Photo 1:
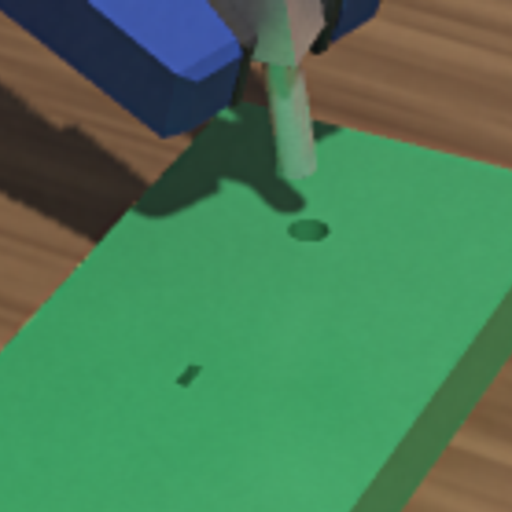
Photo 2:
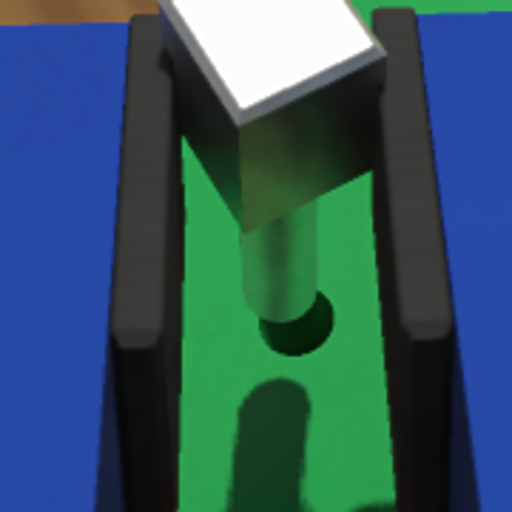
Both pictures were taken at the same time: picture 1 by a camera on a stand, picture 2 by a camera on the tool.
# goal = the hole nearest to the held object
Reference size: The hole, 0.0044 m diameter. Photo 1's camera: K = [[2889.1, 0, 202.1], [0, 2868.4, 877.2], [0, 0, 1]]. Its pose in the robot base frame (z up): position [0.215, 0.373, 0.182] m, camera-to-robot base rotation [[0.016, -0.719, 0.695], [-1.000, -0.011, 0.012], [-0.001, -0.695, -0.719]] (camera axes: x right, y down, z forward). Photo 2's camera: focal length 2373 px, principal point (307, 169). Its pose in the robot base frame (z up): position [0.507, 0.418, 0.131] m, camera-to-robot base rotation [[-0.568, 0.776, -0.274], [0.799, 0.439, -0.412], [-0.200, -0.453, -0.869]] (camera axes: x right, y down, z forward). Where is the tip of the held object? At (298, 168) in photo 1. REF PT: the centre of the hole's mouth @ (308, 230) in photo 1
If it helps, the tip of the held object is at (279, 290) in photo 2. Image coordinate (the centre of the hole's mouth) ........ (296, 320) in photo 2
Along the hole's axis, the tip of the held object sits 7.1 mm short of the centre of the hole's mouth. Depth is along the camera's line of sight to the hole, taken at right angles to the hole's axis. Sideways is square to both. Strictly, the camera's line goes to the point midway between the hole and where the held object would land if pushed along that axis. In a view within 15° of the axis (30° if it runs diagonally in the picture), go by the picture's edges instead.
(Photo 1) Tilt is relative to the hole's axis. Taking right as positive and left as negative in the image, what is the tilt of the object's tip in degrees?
8°
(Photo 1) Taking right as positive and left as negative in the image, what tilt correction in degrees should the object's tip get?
-8°
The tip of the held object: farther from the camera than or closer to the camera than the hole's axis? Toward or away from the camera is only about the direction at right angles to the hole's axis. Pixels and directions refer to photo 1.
Farther
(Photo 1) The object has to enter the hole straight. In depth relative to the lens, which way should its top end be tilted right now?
Away from the lens
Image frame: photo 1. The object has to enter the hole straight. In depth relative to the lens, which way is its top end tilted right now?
Toward the lens
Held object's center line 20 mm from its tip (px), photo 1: (273, 10)
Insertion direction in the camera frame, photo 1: [0.00, 0.69, 0.72]
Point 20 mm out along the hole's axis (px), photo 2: (214, 161)
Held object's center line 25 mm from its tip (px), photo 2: (272, 48)
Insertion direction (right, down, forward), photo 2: [0.20, 0.45, 0.87]
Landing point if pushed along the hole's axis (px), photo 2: (305, 341)
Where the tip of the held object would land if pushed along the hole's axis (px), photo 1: (297, 226)
